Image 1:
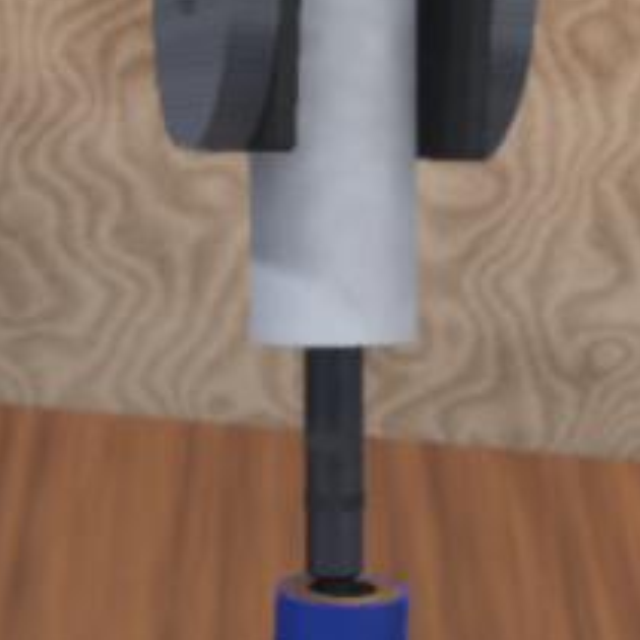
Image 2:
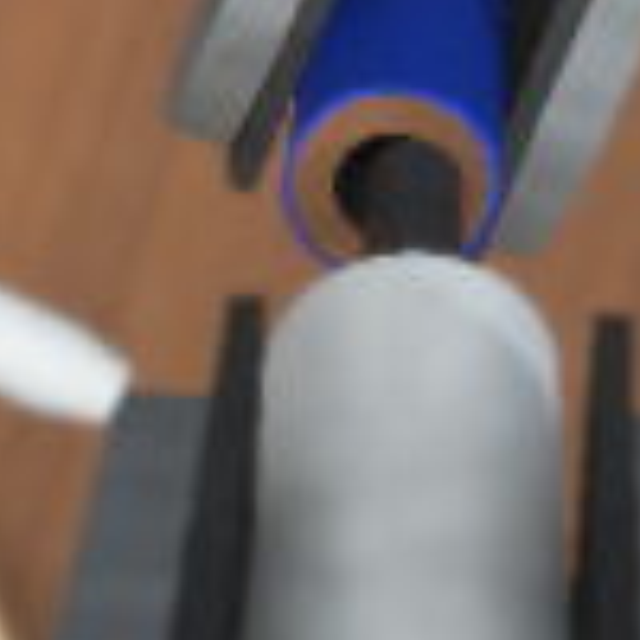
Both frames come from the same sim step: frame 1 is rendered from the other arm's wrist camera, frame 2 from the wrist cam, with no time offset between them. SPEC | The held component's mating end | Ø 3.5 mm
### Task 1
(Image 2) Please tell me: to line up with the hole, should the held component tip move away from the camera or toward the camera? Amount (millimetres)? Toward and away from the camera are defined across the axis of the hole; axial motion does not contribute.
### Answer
Away, 0.8 mm
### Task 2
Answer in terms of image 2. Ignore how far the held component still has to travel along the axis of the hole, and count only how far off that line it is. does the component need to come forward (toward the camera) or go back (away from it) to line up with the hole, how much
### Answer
back, 0.8 mm
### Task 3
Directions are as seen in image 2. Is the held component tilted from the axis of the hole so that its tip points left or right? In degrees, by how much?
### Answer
Left, 2°
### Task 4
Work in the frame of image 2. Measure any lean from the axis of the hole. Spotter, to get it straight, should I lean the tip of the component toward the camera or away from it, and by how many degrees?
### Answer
Away from the camera, 5°
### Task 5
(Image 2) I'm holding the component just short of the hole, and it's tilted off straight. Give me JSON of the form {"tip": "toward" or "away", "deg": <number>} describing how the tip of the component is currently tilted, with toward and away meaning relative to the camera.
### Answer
{"tip": "toward", "deg": 5}
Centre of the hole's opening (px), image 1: [342, 588]
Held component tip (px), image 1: [334, 579]
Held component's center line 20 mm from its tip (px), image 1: [333, 236]
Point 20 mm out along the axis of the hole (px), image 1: [360, 250]
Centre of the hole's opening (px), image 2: [391, 186]
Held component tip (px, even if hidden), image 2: [414, 176]
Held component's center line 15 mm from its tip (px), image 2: [410, 398]
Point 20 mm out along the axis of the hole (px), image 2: [366, 447]
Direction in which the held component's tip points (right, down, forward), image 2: [-0.11, -0.36, 0.92]
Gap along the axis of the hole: 0.8 mm
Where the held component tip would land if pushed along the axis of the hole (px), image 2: [415, 167]
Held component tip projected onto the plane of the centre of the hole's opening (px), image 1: [334, 592]
